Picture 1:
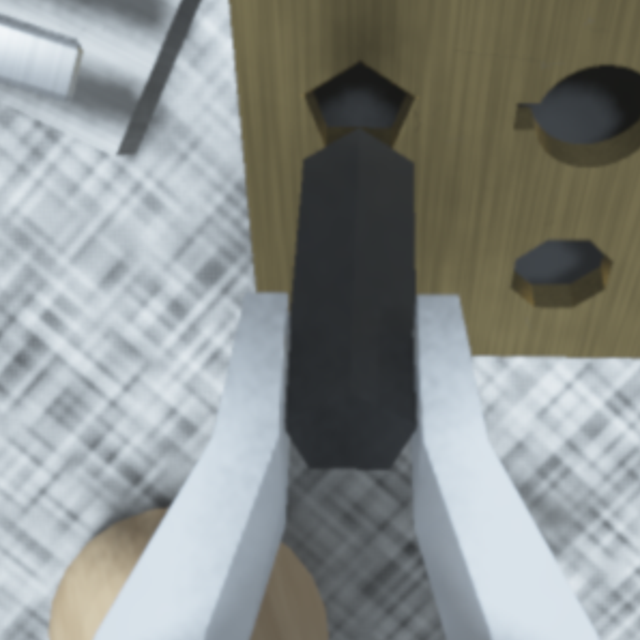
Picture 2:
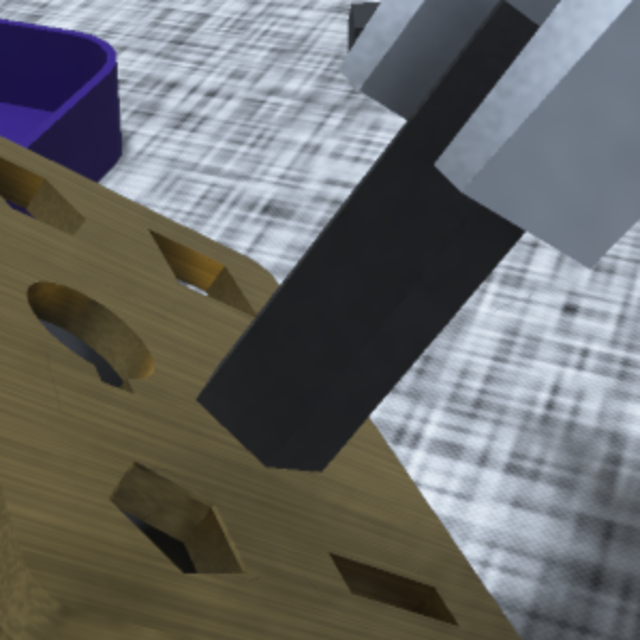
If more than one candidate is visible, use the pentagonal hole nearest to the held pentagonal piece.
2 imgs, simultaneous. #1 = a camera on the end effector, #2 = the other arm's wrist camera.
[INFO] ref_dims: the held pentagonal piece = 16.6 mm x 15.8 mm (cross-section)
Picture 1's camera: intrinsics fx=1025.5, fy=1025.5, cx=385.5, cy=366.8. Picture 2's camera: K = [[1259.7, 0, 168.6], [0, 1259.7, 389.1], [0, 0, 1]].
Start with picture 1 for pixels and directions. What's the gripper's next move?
It's lined up and straight, so guide it straight in.
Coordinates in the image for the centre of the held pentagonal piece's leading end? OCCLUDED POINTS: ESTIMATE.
(358, 174)
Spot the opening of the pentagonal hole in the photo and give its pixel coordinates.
(359, 113)
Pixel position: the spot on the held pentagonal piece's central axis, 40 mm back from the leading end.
(351, 380)
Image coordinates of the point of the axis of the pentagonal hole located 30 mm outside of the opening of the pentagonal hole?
(357, 242)
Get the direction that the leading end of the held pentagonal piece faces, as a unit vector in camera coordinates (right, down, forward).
[0.01, -0.77, 0.63]
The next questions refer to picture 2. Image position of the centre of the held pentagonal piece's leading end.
(257, 424)
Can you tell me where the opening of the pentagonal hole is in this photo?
(178, 521)
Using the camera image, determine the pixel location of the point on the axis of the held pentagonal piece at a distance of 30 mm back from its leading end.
(434, 204)
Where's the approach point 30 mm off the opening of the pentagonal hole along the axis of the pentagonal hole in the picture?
(339, 317)
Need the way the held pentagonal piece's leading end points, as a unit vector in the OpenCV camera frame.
[-0.56, 0.74, 0.38]
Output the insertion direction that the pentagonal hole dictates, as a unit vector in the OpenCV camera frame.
[-0.56, 0.74, 0.37]
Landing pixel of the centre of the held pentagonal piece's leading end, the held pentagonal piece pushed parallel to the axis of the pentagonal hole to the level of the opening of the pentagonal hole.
(180, 521)
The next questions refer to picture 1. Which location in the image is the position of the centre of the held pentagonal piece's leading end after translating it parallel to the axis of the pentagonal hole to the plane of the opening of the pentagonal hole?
(359, 114)
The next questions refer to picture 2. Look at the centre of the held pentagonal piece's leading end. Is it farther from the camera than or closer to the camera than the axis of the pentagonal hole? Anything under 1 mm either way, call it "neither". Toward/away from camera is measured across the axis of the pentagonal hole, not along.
neither
